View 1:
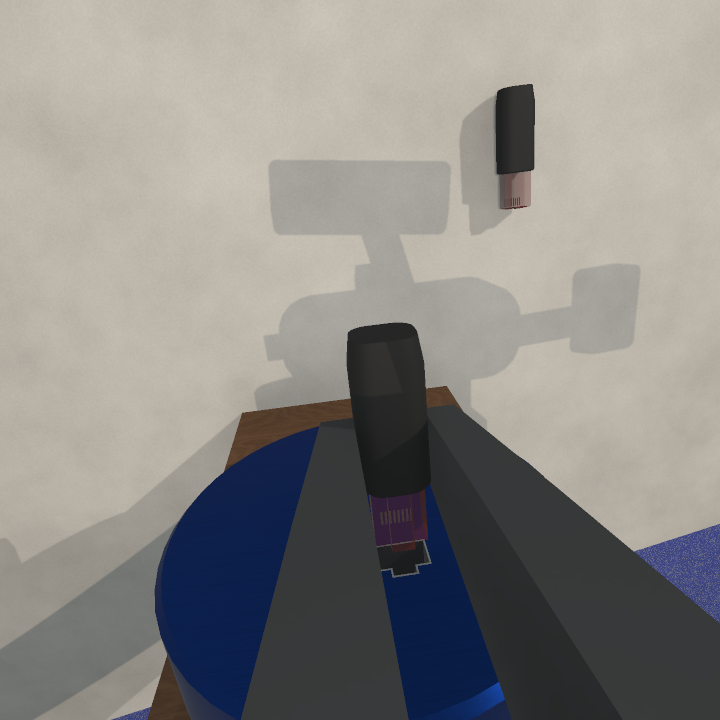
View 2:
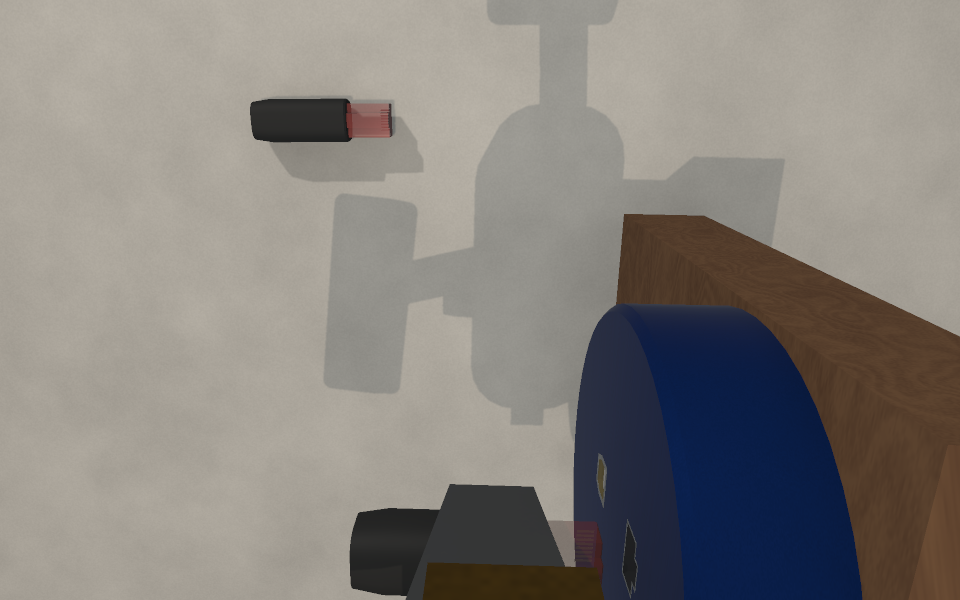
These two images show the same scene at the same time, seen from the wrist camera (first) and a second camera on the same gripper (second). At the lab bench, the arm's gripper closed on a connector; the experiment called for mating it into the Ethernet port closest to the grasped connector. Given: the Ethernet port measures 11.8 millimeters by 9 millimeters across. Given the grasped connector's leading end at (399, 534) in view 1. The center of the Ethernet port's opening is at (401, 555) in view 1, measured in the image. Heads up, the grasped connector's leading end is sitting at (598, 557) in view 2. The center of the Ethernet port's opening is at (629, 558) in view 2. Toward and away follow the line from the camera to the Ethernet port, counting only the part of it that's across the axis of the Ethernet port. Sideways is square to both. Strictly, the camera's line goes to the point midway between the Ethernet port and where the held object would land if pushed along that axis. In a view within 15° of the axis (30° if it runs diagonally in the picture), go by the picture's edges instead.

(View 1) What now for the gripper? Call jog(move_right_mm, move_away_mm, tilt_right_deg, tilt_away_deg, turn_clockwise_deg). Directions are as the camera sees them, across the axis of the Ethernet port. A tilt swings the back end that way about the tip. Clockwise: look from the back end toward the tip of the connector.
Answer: jog(-0.1, 0.0, 0, -1, 0)
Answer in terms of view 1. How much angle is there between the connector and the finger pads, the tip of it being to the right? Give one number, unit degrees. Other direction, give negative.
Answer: 0
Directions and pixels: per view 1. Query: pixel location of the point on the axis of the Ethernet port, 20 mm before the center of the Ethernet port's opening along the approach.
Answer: (395, 483)
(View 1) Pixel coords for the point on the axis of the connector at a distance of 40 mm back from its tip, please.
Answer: (385, 371)
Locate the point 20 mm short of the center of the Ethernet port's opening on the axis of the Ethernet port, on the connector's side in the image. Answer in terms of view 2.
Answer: (528, 556)
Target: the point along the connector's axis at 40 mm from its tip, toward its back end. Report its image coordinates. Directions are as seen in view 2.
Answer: (396, 551)
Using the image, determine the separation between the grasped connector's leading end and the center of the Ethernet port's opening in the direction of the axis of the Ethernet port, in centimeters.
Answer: 0.62 cm
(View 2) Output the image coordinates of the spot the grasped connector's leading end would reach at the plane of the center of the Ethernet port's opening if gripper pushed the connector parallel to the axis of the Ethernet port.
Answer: (629, 557)
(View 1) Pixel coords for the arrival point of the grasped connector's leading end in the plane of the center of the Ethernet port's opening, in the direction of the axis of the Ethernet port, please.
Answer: (401, 555)
